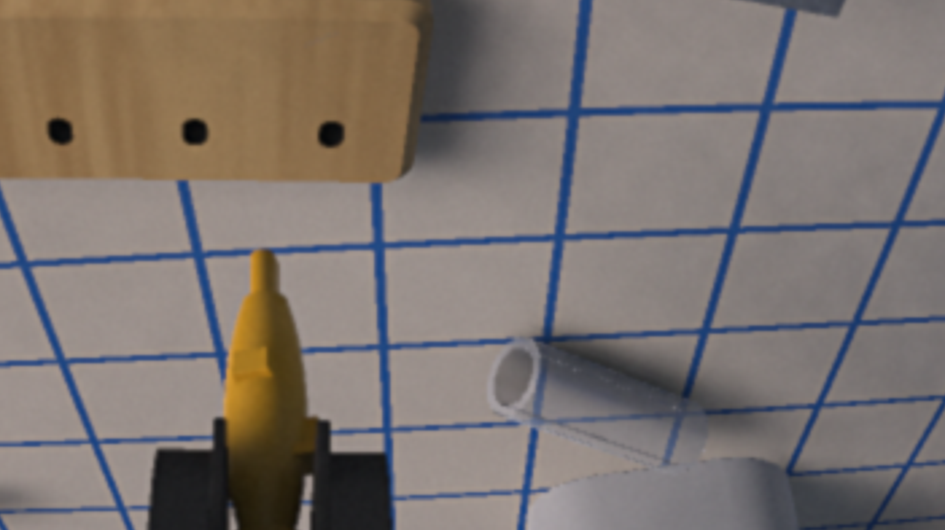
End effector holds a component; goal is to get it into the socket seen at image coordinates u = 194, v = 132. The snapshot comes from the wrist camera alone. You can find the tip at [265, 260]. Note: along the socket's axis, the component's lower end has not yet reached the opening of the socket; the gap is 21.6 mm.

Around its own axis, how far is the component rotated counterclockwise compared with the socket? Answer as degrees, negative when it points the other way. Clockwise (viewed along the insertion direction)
17
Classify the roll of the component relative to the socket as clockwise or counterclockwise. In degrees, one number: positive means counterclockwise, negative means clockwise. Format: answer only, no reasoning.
17
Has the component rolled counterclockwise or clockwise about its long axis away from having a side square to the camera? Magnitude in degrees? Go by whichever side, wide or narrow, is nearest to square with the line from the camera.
counterclockwise, 17°
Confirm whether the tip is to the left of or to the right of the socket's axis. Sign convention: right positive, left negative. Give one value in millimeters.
7.5
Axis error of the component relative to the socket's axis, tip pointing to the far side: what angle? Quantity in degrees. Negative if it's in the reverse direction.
0
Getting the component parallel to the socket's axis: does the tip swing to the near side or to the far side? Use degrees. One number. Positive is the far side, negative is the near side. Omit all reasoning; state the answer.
0
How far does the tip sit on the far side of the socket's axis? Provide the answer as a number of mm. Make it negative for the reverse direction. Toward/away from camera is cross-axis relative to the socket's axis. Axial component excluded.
-6.2
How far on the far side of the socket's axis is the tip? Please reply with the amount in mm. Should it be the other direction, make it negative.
-6.2
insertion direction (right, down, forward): [-0.03, -0.82, 0.58]
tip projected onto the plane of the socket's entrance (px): [268, 94]
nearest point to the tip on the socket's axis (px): [184, 296]
